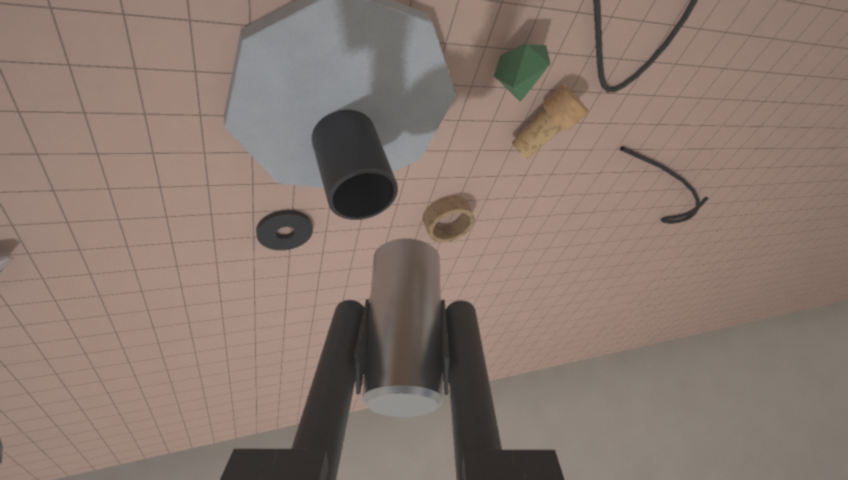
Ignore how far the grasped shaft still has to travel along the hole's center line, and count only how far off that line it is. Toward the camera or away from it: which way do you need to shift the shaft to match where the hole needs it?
Toward

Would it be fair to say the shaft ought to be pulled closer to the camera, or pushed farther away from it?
pulled

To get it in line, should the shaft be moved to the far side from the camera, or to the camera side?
To the camera side, 5.7 mm.

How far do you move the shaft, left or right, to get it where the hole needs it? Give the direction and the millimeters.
9.4 mm left

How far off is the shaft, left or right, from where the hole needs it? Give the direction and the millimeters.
9.4 mm right

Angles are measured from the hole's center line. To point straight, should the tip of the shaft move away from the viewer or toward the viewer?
toward

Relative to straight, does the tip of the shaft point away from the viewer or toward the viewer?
away

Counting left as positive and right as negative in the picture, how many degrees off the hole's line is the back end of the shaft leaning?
17.7°
